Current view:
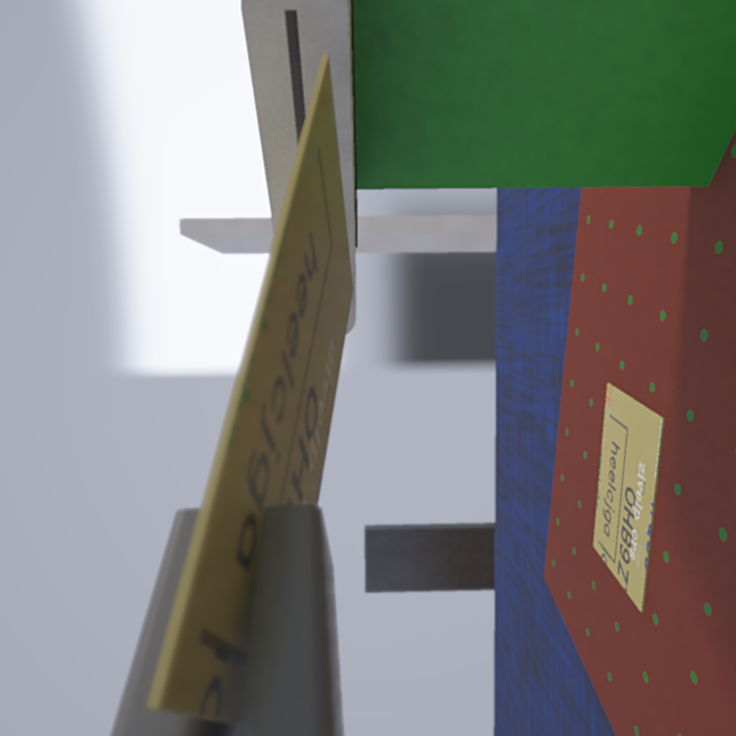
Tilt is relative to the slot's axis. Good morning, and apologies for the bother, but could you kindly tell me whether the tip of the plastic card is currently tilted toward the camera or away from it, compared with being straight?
Toward
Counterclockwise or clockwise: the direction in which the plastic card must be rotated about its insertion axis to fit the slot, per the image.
clockwise
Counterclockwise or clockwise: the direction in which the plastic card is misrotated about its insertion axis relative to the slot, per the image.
counterclockwise
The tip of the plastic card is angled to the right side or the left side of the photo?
It is angled to the right side.
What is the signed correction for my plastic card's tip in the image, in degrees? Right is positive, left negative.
-6°
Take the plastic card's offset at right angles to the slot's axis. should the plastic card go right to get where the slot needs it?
no
